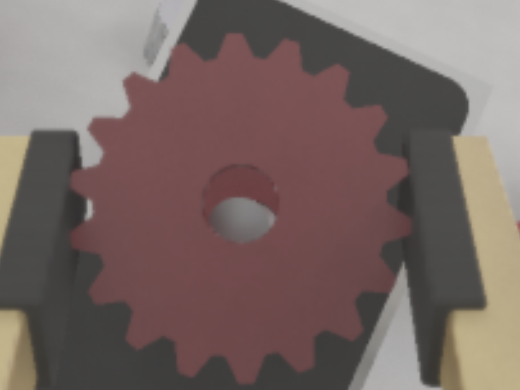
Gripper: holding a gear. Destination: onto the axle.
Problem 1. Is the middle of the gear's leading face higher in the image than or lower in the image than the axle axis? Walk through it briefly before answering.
Leading end at (241, 204), axle at (238, 230)
Gap along the axis ≈ 12.0 mm
Pushed straight on, it lands at (245, 205)
Its miss has a component of 24.5 px toward the top of the picture
Scale that way ≈ 7.02 px/mm
Offset = 24.5 / 7.02 = 3.5 mm
=> higher
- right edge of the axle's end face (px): (270, 230)
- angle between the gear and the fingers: 45 deg
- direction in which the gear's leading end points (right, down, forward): [0.00, 0.20, 0.98]
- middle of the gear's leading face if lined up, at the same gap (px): (233, 231)
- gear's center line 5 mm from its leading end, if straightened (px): (239, 204)
